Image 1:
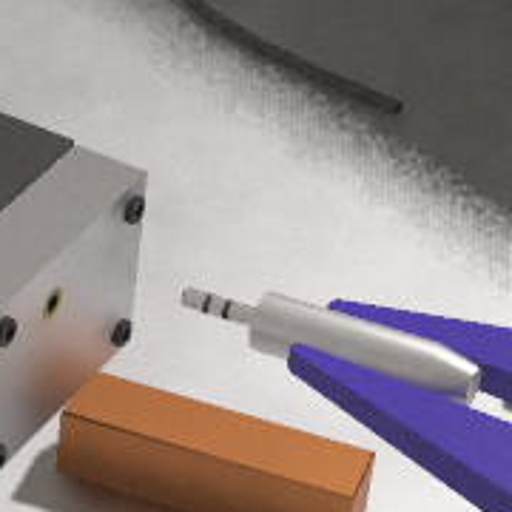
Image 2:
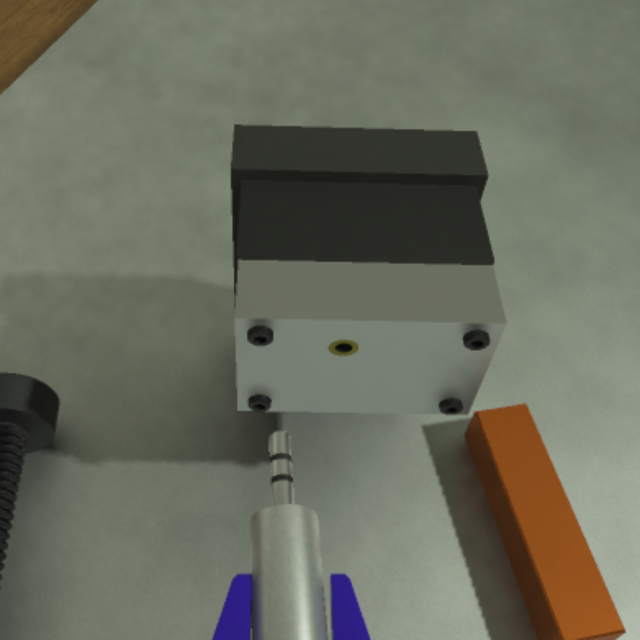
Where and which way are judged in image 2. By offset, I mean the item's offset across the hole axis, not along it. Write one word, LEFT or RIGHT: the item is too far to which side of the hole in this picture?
LEFT

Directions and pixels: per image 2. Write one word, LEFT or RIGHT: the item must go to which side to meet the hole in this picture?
RIGHT

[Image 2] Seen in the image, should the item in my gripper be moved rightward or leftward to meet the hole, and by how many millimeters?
Rightward, 12.6 mm

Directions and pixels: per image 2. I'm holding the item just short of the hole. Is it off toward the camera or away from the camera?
It's off toward the camera.

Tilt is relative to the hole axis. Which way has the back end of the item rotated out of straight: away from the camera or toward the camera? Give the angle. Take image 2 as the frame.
Toward the camera, 2.8°

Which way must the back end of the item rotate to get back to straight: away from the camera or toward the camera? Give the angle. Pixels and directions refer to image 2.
Away from the camera, 2.8°

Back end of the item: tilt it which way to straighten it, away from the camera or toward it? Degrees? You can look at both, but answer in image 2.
Away from the camera, 2.8°

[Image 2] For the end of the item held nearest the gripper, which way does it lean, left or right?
right
